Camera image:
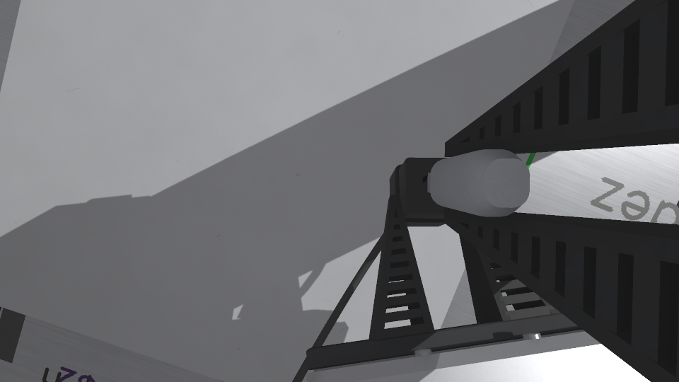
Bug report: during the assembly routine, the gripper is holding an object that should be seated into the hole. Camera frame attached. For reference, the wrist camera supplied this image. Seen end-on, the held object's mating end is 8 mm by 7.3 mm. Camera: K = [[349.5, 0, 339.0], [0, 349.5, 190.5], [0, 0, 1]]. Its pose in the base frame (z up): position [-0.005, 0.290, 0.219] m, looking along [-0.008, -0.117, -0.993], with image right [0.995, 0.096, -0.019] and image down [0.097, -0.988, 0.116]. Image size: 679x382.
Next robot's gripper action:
Tilt the object's rear end 2° right and 14° up in the image, pivoting on its tip. Move the object 4.9 mm right and 4.9 mm up in the image. Then push it straight in.
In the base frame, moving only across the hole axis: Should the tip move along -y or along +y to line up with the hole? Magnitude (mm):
5.0 mm +y
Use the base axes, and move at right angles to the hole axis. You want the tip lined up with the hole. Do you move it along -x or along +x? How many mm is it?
4.4 mm +x
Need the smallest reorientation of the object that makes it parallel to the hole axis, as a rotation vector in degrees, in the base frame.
[-14, 1, 0]
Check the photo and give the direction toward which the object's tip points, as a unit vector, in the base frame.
[0.02, -0.09, -1.00]
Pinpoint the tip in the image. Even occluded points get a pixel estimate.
(439,182)
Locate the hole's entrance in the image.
(433,185)
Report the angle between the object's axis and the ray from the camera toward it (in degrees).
14
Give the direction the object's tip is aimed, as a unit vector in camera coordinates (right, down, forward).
[0.03, -0.02, 1.00]
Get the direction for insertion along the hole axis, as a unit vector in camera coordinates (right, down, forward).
[-0.01, 0.21, 0.98]
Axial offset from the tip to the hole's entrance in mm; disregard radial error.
23.6 mm
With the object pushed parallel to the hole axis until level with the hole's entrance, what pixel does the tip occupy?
(420,198)
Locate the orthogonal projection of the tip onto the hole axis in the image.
(454,167)
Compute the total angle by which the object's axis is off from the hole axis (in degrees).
14
